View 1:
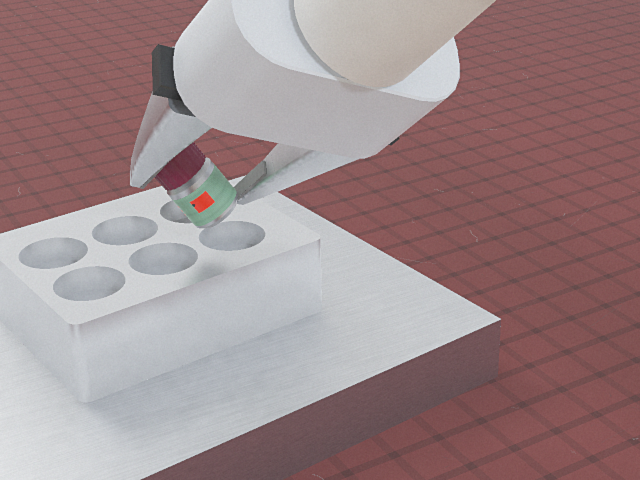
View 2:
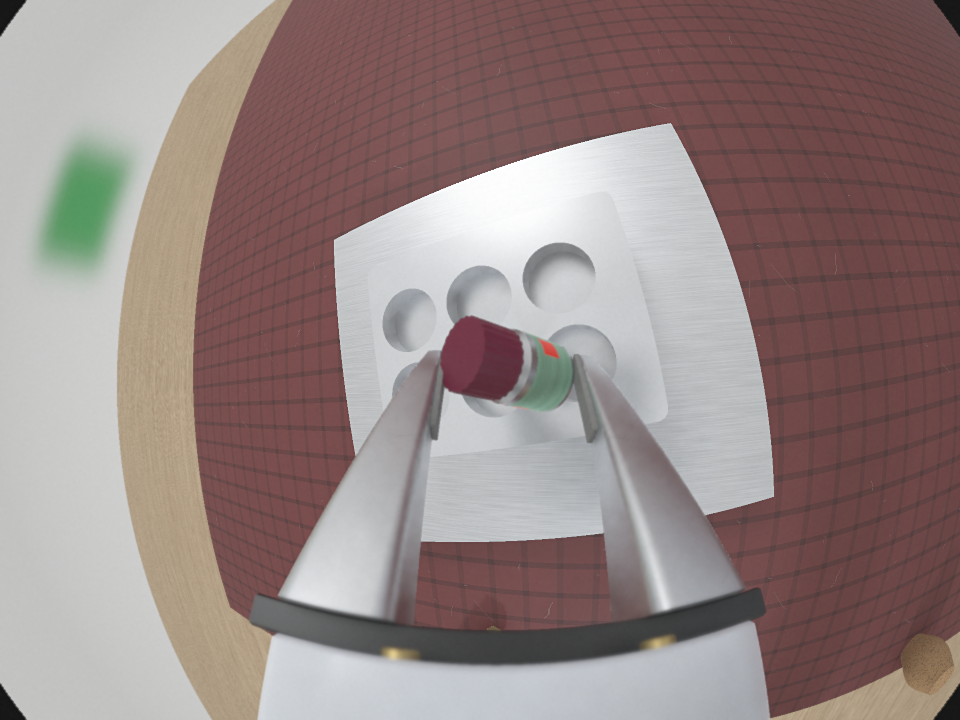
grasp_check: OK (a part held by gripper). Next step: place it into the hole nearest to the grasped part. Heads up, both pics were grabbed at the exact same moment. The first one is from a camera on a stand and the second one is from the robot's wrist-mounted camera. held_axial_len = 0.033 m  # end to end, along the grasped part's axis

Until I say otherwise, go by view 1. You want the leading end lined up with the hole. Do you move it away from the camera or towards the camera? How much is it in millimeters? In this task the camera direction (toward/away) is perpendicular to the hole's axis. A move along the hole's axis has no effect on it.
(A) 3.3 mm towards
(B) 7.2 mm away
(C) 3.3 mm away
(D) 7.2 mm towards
B

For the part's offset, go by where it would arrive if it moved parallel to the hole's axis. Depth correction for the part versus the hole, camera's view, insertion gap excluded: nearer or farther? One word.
farther

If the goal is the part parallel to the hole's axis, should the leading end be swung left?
Yes

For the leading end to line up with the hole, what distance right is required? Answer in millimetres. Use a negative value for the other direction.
4.2
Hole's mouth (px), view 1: [232, 235]
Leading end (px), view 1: [219, 212]
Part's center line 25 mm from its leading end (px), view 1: [178, 164]
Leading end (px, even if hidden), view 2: [552, 378]
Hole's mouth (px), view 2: [577, 363]
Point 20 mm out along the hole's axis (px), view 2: [570, 359]
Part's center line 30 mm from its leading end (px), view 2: [470, 356]
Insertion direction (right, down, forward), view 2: [0.37, 0.06, 0.93]
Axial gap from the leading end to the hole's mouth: 13.4 mm
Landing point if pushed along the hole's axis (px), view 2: [559, 379]
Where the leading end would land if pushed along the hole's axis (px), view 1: [221, 244]

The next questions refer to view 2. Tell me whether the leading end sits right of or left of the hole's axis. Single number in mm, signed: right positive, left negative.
-6.4

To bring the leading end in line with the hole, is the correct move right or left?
Right
